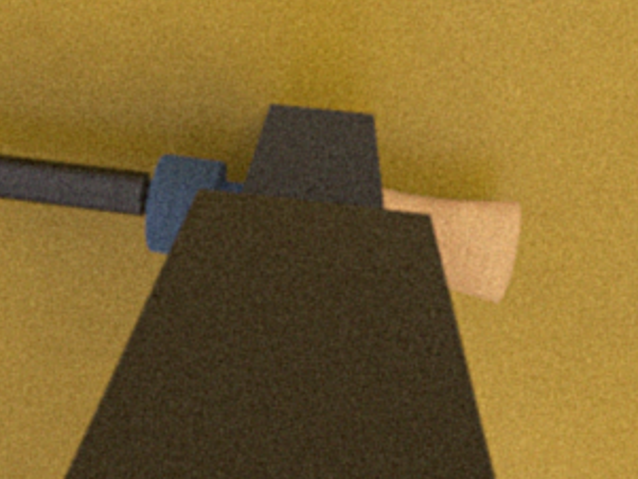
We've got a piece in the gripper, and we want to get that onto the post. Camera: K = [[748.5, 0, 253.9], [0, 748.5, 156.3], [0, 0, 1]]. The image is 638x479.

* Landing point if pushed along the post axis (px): [146, 201]
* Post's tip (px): [145, 194]
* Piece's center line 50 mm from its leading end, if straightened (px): [421, 235]
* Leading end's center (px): [158, 202]
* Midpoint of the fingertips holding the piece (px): [311, 207]
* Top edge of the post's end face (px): [148, 171]
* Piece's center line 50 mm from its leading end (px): [421, 240]
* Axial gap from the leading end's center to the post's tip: 2.3 mm
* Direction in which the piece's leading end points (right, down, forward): [-0.99, -0.13, 0.09]
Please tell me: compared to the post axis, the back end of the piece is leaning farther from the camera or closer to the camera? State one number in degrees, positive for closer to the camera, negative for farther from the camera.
0
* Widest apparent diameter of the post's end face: 45 px
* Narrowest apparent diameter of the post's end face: 10 px
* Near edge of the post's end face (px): [140, 193]
